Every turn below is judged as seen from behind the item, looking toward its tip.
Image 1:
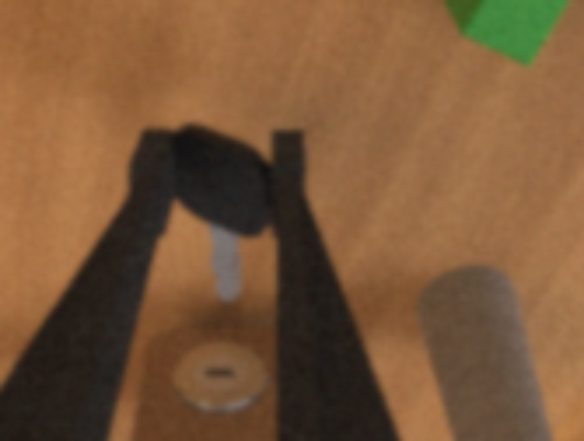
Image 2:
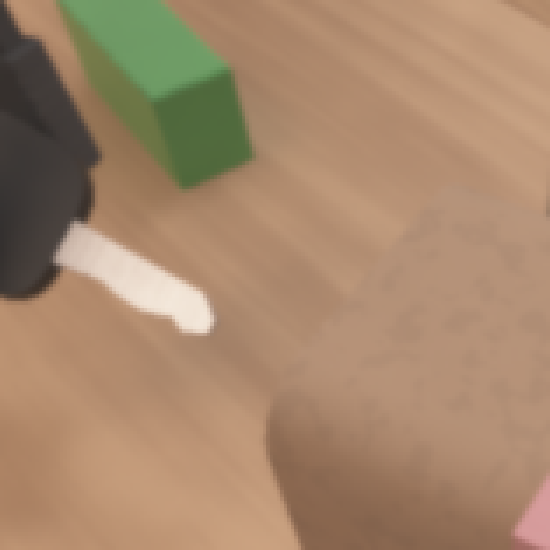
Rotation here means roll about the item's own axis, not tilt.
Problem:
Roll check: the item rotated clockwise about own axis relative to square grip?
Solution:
Yes

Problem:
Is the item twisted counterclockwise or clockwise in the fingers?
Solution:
Clockwise

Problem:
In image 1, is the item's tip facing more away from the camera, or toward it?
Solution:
Away
